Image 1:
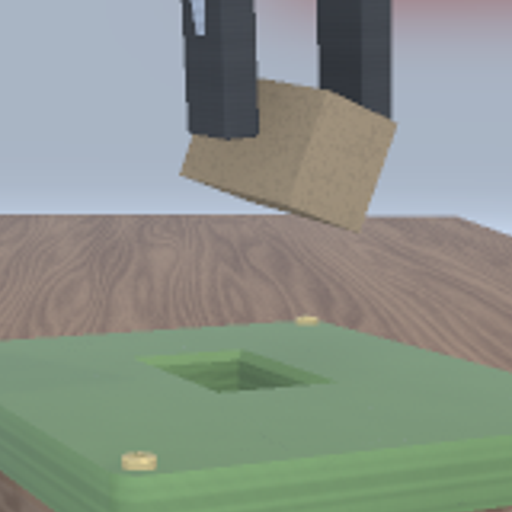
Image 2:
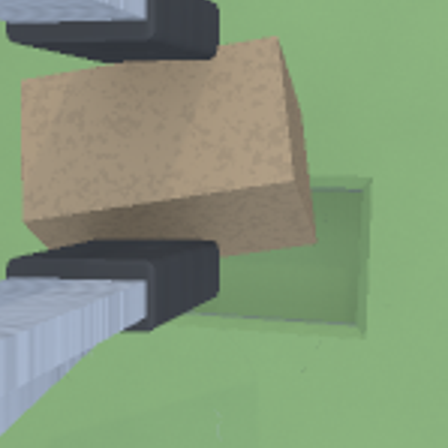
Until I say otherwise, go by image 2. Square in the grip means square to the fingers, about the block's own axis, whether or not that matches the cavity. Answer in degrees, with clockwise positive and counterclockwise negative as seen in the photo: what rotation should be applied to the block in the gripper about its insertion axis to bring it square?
+9.7°
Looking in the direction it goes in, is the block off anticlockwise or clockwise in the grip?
anticlockwise
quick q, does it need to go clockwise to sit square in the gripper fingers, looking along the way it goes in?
yes
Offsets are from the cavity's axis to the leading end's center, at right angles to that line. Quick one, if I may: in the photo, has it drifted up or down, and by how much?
Up, 7.8 mm
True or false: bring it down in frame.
True
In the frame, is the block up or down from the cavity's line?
It's up from the line in the frame.
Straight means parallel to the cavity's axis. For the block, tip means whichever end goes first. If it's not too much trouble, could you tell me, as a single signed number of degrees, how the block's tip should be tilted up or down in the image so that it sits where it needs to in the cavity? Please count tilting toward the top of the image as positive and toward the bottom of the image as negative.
+19.0°
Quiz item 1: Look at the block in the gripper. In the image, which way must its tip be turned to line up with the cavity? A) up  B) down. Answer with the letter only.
A
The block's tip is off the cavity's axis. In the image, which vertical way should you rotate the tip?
Up
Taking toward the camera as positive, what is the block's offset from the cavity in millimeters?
-0.9 mm
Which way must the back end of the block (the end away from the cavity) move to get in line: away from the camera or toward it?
Away from the camera
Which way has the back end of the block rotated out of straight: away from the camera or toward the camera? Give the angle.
Toward the camera, 1.8°
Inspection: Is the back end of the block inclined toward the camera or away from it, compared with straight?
The back end is inclined 1.8° toward the camera.
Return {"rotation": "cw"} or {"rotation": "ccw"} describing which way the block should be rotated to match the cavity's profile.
{"rotation": "cw"}
